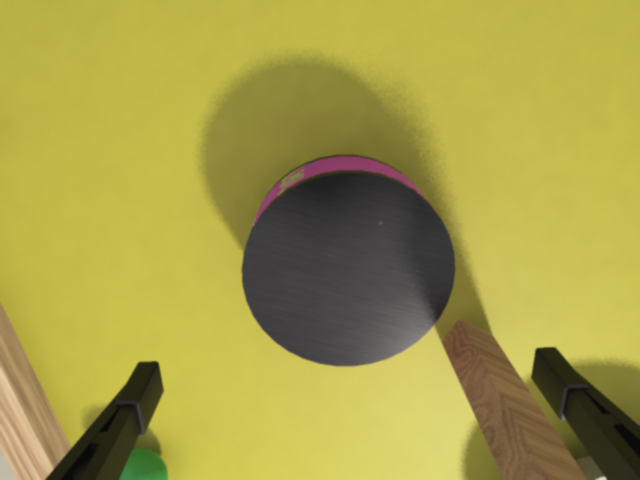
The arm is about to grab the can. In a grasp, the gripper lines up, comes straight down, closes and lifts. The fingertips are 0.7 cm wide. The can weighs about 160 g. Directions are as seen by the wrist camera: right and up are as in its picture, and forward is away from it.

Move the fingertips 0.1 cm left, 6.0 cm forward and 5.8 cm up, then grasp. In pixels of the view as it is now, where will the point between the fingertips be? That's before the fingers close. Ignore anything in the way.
[336, 181]

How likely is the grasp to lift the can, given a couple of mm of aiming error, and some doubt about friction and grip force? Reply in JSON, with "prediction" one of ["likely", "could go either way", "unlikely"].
{"prediction": "unlikely"}

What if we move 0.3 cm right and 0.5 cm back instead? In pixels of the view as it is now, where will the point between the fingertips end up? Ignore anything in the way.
[358, 374]

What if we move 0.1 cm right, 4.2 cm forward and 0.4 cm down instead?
[342, 347]

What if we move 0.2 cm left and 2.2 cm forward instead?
[337, 350]

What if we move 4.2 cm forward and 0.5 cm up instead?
[340, 322]
